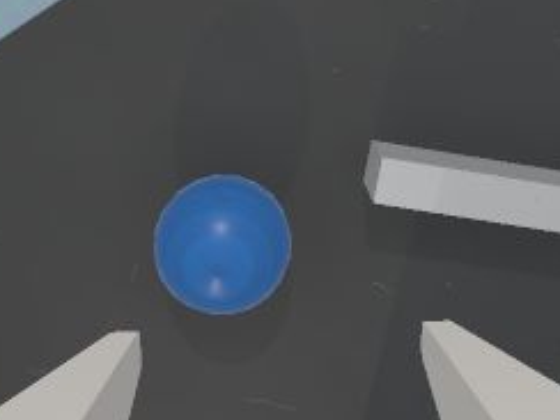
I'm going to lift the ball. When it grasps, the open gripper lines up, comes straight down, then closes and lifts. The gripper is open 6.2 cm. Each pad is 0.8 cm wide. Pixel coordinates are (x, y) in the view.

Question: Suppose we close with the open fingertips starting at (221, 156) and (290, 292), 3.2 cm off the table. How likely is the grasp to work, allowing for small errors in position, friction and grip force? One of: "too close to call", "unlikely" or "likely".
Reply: too close to call
